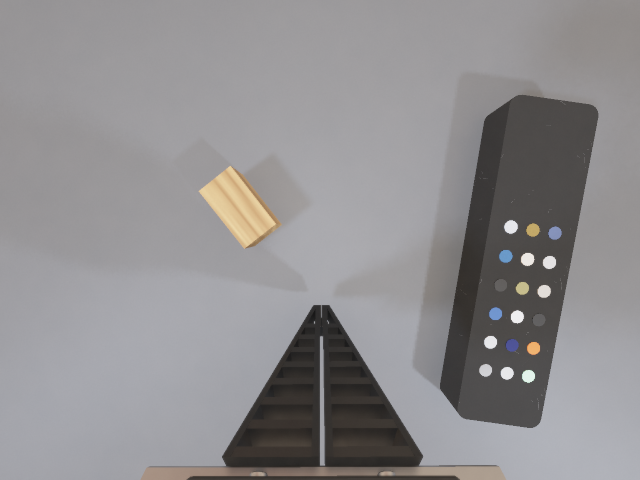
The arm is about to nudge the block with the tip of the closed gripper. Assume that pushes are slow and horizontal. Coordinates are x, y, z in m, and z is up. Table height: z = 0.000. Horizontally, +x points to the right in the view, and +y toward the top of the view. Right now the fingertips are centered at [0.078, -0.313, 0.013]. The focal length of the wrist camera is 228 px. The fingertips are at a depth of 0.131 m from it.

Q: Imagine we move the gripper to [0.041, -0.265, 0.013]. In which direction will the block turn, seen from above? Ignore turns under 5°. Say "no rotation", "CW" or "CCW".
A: no rotation

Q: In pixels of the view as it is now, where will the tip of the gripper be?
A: [256, 227]

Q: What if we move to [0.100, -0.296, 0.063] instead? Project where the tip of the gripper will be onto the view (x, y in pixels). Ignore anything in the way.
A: [383, 313]

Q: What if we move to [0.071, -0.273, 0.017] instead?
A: [309, 242]

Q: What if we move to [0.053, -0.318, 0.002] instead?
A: [281, 311]
